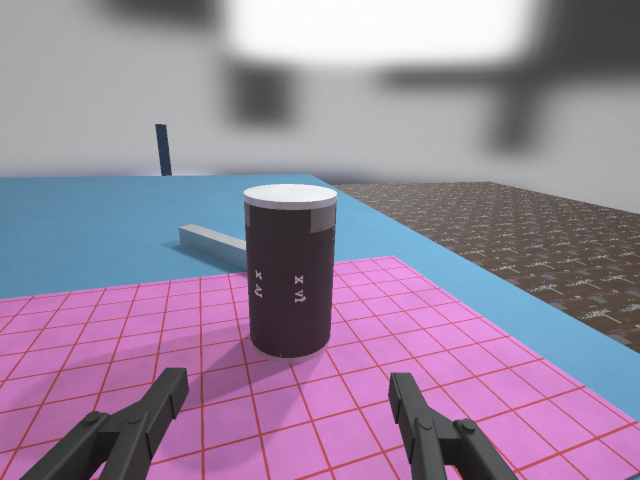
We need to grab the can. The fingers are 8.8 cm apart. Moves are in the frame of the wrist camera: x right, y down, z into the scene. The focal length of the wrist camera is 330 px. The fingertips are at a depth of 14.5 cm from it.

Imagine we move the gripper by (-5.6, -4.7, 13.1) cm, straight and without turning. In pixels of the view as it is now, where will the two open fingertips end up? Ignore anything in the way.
(183, 256) and (289, 259)

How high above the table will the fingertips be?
6.1 cm

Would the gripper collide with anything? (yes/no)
yes

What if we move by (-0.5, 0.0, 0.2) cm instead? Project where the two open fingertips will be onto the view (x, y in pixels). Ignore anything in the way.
(177, 377) and (376, 382)

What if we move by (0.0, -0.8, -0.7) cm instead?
(181, 367) and (392, 372)

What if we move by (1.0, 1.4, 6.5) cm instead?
(244, 358) and (383, 361)

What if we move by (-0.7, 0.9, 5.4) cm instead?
(211, 357) and (358, 360)

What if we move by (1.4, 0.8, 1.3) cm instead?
(228, 385) and (413, 389)

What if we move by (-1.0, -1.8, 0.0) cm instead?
(164, 337) and (365, 342)

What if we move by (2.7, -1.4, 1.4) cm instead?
(256, 337) and (439, 341)

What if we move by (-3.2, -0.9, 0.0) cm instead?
(114, 359) and (316, 364)
